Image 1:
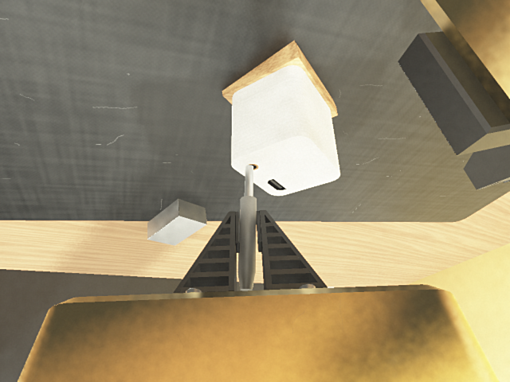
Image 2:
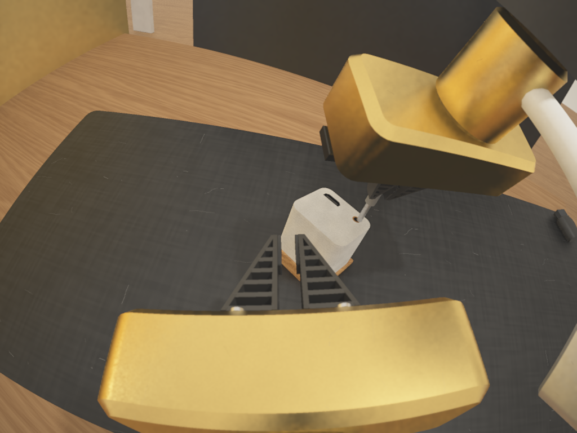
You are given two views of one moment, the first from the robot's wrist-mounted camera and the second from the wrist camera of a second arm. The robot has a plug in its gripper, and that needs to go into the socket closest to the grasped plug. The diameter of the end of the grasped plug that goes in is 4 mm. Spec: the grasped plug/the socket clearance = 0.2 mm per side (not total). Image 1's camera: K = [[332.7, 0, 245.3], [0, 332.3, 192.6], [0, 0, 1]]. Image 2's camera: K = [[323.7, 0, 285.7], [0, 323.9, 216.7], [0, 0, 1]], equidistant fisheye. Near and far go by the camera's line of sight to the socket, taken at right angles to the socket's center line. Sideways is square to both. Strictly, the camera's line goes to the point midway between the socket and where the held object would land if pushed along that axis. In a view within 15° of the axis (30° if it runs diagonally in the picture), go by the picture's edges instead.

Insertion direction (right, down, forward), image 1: [-0.01, -0.89, 0.45]
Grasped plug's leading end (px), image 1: [249, 166]
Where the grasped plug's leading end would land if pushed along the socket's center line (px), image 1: [249, 165]
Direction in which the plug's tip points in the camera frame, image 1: [0.03, -0.89, 0.45]
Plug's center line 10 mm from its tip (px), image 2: [364, 210]
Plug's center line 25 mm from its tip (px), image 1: [248, 213]
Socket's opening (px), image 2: [356, 219]
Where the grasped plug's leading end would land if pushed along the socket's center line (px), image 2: [358, 220]
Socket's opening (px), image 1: [252, 167]
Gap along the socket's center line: 0.2 mm
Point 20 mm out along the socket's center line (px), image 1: [253, 204]
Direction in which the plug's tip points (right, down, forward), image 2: [-0.29, 0.69, 0.66]
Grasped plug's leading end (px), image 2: [358, 220]
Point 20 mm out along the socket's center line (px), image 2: [367, 198]
